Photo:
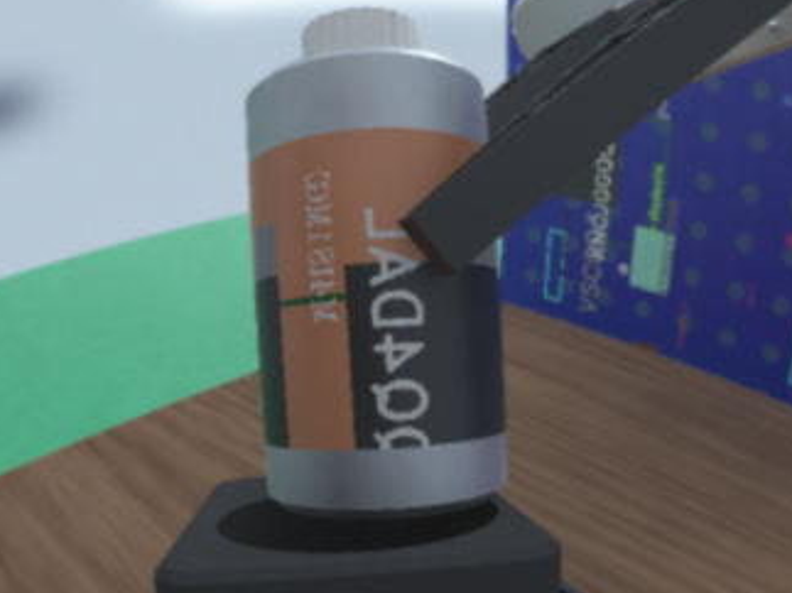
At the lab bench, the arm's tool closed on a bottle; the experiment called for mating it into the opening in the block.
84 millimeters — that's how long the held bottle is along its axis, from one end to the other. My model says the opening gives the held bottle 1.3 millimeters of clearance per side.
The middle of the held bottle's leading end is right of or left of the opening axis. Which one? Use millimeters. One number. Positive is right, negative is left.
5.3
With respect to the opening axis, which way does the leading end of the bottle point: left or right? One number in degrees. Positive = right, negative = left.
0
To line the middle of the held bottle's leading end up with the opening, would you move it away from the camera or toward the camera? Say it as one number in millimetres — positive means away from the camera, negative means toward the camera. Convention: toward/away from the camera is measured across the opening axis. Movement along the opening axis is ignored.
-12.8
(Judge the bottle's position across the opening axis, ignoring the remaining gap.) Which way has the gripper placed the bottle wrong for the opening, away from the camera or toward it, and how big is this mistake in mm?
Away from the camera, 12.8 mm.
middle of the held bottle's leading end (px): (388, 493)
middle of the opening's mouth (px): (357, 512)
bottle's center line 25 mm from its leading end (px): (380, 350)
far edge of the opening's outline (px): (358, 486)
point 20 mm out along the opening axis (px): (349, 385)
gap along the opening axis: 0.2 mm
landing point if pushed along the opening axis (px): (388, 494)
